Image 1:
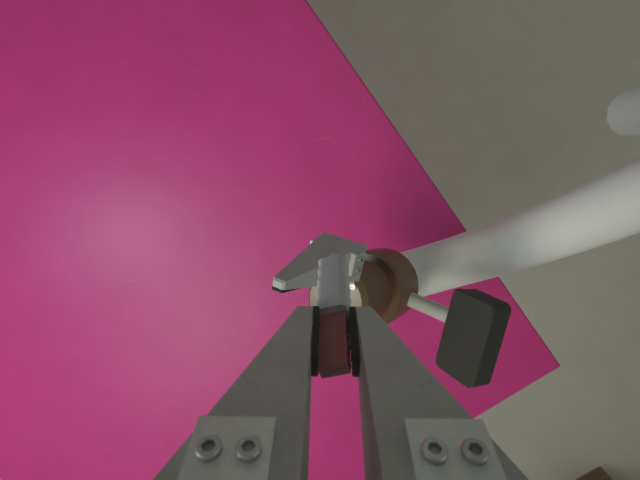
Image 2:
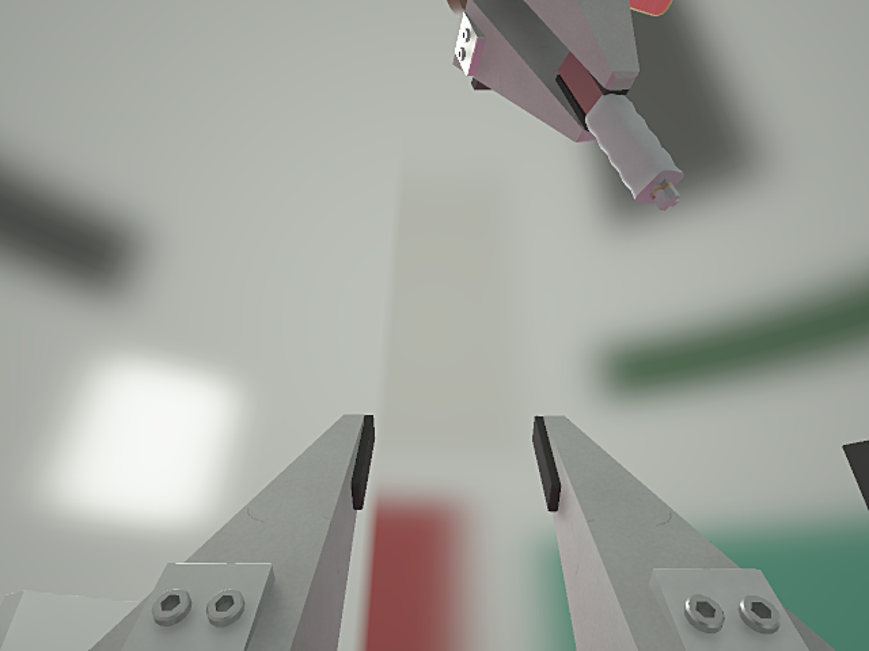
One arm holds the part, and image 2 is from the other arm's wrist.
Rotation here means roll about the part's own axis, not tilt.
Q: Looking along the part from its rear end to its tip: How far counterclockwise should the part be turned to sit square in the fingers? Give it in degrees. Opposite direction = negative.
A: -16
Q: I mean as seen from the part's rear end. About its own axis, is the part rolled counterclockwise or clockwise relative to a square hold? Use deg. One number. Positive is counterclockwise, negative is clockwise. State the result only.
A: 16
